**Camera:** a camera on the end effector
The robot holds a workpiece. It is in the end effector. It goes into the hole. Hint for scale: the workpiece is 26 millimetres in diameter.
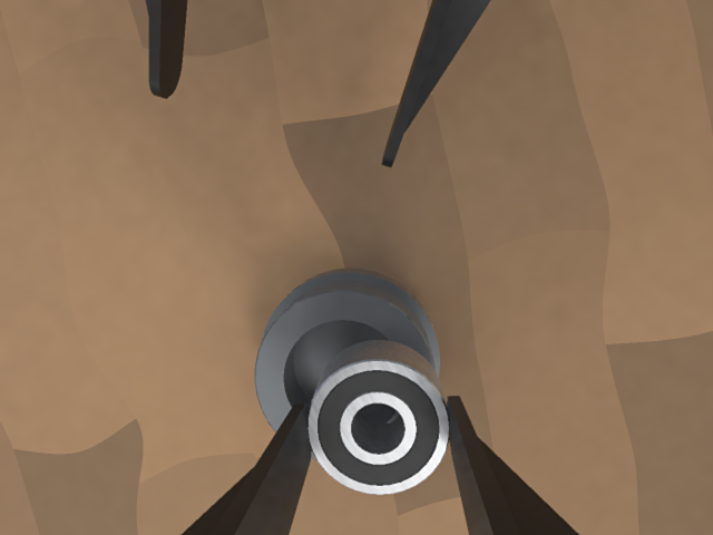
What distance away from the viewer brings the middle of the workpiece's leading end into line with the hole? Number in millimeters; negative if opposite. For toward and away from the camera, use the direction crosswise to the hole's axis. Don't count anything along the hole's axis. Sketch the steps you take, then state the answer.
Leading end at [379, 401], hole at [344, 380]
Gap along the axis ≈ 8.9 mm
Pushed straight in, it lands at [380, 387]
Its miss has a component of 0.9 px away from the viewer
Scale that way ≈ 4.4 px/mm
Offset = 0.9 / 4.4 = 0.2 mm
So: -0.2
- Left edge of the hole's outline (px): [284, 369]
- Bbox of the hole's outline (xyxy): [283, 320, 405, 438]
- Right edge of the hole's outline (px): [404, 390]
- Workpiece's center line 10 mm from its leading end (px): [378, 422]
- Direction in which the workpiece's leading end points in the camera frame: [0.06, -0.15, 0.99]
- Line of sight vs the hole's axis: 19°
